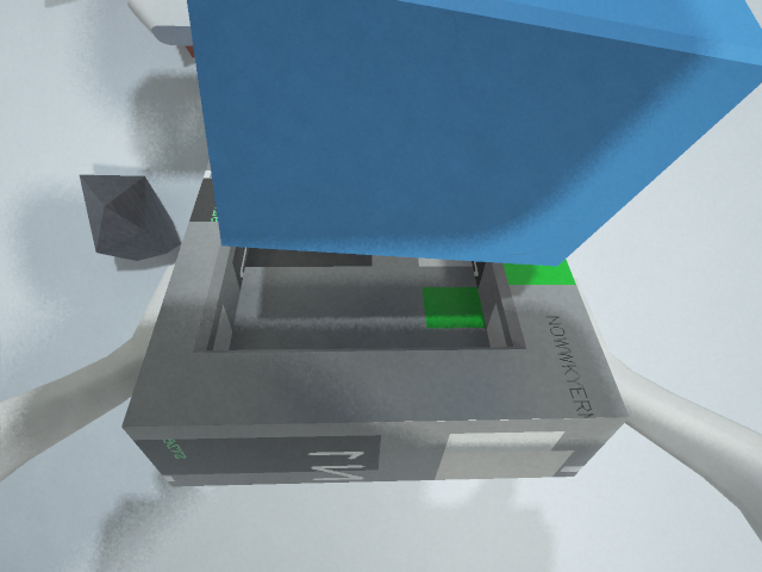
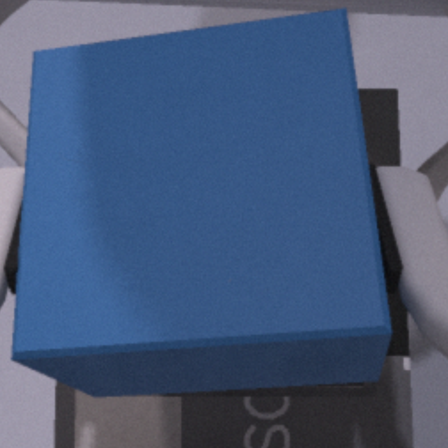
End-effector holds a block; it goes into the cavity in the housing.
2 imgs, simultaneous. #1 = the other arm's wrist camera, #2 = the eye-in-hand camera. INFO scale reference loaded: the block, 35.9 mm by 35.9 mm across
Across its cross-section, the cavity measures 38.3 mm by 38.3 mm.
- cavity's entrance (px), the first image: x=360, y=236
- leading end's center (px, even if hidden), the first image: x=389, y=130
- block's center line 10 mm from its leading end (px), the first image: x=412, y=59
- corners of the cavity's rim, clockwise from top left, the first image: x=248, y=160, x=468, y=162, x=515, y=341, x=204, y=345
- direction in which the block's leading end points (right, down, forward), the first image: [-0.21, 0.43, 0.88]
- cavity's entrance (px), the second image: x=244, y=266
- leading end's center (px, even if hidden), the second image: x=226, y=256
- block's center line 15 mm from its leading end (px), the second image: x=207, y=216
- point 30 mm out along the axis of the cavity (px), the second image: x=258, y=252
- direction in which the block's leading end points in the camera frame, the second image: [0.18, 0.39, 0.90]
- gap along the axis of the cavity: 18 mm
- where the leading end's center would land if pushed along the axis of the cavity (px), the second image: x=222, y=264
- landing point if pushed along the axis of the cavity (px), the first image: x=383, y=238
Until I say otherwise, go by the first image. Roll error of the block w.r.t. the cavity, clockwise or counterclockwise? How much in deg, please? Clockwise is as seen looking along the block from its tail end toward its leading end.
3° counterclockwise
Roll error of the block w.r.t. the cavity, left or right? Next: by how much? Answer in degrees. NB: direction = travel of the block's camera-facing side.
3° right
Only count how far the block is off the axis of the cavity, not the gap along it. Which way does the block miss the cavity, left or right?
right
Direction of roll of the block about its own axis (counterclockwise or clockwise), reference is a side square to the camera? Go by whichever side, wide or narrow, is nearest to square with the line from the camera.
counterclockwise
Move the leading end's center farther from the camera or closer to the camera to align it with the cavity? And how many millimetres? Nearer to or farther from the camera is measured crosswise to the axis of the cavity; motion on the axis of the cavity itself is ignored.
0 mm
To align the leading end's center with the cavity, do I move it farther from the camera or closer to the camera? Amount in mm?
0 mm
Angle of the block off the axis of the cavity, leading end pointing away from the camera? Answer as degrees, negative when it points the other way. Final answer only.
+14
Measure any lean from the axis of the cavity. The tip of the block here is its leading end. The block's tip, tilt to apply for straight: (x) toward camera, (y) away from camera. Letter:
x
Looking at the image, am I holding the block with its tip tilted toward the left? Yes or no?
Yes
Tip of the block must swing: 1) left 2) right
2
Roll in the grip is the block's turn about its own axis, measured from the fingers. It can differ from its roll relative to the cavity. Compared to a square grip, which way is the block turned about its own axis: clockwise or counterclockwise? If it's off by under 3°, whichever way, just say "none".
none
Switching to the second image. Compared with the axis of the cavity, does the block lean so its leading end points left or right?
right
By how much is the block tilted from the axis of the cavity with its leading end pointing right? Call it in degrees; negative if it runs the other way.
+10
